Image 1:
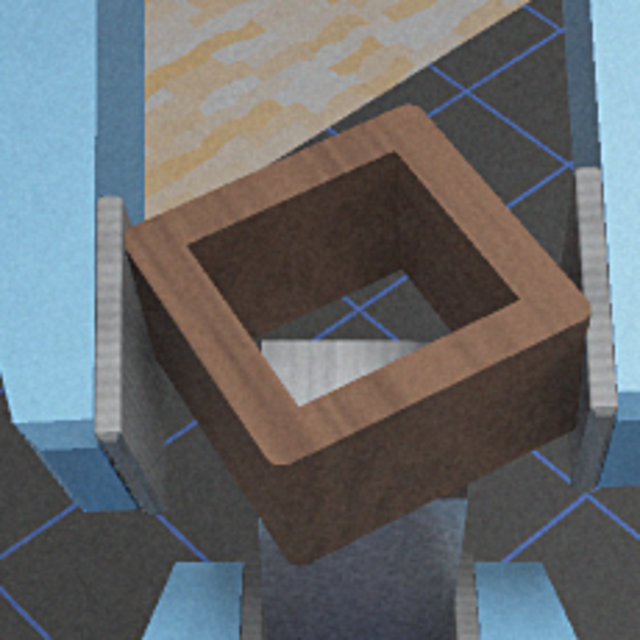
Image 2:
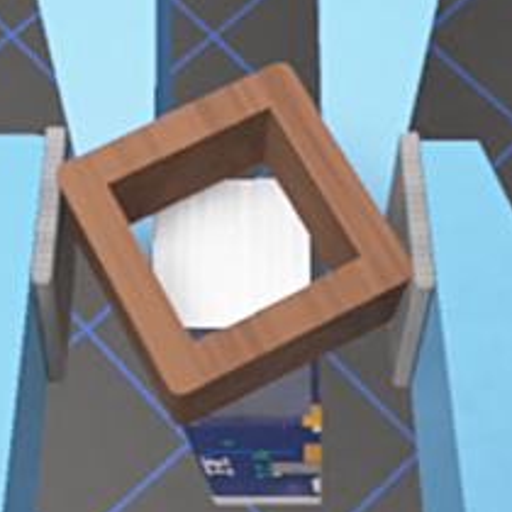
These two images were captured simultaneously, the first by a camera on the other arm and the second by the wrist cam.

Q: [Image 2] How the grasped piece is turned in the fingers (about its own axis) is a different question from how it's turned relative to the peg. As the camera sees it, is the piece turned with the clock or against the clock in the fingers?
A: against
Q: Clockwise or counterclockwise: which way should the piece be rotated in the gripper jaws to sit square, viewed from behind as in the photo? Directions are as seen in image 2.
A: Clockwise
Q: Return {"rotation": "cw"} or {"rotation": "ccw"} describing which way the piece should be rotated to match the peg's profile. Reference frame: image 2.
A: {"rotation": "cw"}
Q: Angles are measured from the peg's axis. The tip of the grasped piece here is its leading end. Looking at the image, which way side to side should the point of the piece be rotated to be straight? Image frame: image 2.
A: Right
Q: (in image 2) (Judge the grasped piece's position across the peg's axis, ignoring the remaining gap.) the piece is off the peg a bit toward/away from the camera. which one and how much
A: toward, 2 mm
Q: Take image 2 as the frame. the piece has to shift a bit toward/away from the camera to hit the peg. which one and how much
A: away, 2 mm
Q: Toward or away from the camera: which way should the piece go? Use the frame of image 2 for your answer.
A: Away from the camera
